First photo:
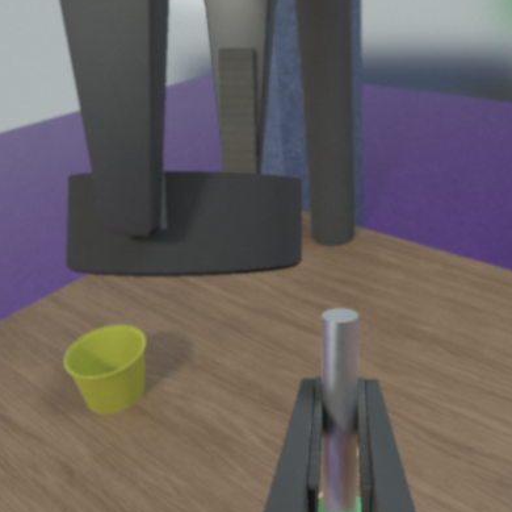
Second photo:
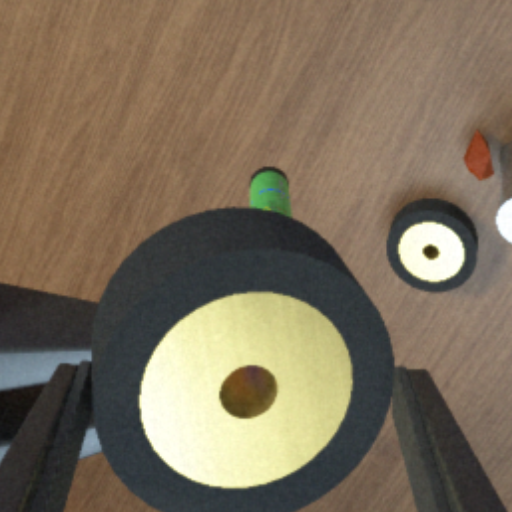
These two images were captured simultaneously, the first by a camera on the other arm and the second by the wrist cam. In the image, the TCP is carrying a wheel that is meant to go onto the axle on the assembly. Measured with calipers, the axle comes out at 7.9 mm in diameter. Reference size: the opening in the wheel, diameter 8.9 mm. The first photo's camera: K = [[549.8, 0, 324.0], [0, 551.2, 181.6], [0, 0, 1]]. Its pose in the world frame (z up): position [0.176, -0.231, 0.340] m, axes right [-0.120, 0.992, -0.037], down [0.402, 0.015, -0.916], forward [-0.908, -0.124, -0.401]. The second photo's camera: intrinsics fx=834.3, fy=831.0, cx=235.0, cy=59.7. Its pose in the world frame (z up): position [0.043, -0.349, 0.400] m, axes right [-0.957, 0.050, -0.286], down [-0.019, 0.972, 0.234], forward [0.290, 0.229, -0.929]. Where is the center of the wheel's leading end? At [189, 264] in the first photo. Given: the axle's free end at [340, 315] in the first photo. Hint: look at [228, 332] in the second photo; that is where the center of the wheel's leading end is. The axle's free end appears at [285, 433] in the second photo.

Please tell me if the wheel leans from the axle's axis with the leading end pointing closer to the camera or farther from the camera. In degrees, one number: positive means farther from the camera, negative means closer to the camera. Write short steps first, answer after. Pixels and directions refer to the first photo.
Leading end at [189, 264]
10 mm back along its center line: [190, 215]
If it were straight, that would be at [187, 216]
The difference has a component of 2.3 px farther from the camera
At about 1.18 px/mm, that's 2.3 / 1.18 = 1.9 mm
Its rear end leans asin(1.9 / 10) = 11° that way, so its leading end points closer to the camera
So: -11

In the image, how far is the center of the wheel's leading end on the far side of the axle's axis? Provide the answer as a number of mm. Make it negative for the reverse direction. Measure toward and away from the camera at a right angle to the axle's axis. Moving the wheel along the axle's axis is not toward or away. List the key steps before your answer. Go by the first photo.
The first photo: leading end at [189, 264], axle at [340, 315]
The second photo: leading end at [228, 332], axle at [285, 433]
Let g be the gap along the axis, d the offset away from the first photo's camera, and s the offset to the right in the first photo
s ≈ -31.2 mm
In the first photo it looks 9.7 mm out along the axis: 0.93 g + 0.36 d + 0.05 s = 9.7
In the second photo it looks -8.4 mm across the axis (right is positive): 0.98 d + 0.21 s = -8.4
Solving: g = 12.8 mm, d = -1.9 mm
So: -1.9
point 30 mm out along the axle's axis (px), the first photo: [340, 177]
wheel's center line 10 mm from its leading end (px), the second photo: [239, 365]
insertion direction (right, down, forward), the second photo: [0.02, -0.23, 0.97]
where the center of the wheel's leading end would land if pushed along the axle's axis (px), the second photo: [230, 294]
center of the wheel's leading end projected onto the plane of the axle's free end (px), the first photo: [191, 325]

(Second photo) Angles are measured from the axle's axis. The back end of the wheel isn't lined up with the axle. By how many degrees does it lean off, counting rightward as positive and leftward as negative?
+11°
